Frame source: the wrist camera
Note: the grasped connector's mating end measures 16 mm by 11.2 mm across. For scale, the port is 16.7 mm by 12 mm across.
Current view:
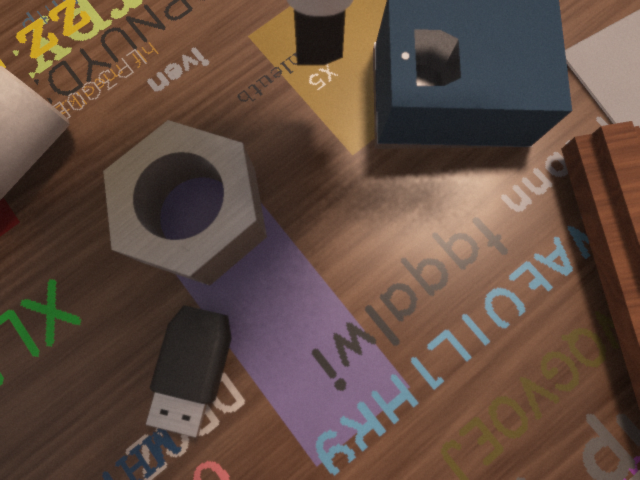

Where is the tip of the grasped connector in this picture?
x=320, y=41
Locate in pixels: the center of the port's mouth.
x=437, y=57
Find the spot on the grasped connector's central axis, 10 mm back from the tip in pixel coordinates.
x=320, y=8
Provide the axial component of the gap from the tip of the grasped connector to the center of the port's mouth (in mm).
6.6 mm
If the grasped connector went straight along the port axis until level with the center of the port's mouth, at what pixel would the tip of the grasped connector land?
x=318, y=56
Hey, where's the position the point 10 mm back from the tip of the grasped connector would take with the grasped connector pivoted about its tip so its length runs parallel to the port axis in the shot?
x=321, y=14
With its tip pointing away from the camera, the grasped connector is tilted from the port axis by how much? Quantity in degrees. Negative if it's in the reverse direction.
-9
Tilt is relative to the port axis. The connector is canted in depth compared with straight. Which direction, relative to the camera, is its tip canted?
Toward the camera
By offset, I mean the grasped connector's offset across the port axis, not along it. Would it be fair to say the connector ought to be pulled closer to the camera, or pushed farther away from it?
pushed
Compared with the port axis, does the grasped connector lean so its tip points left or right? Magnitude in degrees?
Right, 5°
